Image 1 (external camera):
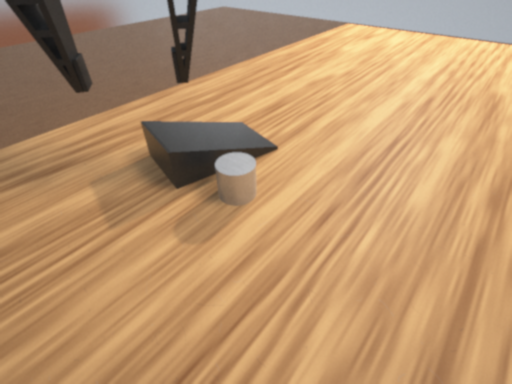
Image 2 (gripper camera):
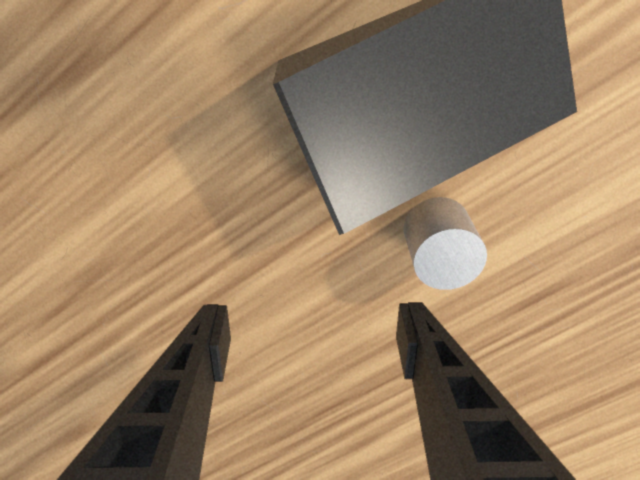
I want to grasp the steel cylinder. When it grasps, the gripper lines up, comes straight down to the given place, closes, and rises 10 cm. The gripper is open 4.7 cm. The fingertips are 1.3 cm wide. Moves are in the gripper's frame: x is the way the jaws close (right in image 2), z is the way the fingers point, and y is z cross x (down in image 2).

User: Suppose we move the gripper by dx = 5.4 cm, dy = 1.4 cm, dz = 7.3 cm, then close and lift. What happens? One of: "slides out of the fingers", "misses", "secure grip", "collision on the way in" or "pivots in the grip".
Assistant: secure grip

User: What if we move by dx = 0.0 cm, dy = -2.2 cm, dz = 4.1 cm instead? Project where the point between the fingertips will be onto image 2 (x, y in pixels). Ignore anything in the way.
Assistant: [312, 185]

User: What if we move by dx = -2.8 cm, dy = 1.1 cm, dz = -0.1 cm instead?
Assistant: [216, 354]

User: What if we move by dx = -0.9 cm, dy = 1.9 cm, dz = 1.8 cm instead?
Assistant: [285, 329]

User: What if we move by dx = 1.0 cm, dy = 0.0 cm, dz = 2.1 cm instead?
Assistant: [346, 277]

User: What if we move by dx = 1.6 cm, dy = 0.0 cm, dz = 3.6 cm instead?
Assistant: [360, 251]

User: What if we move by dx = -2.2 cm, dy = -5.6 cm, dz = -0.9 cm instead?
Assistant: [205, 145]

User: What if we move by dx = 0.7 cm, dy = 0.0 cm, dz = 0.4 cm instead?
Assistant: [336, 311]
